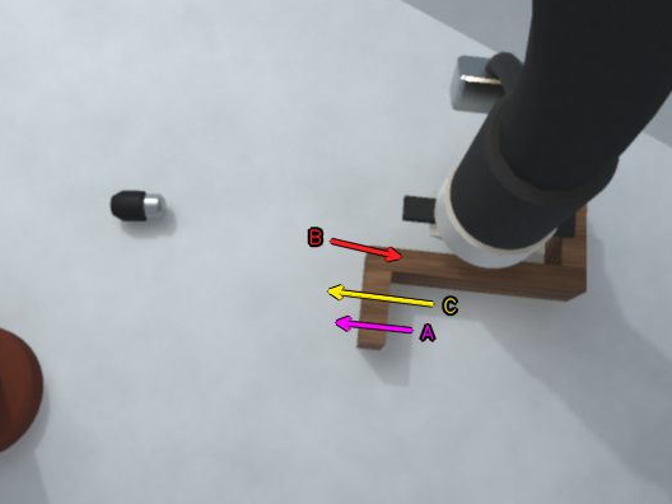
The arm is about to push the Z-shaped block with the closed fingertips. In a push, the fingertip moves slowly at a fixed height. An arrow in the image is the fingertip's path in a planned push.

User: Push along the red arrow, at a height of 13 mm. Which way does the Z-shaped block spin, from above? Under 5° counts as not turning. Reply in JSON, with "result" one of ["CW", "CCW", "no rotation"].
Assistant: {"result": "no rotation"}
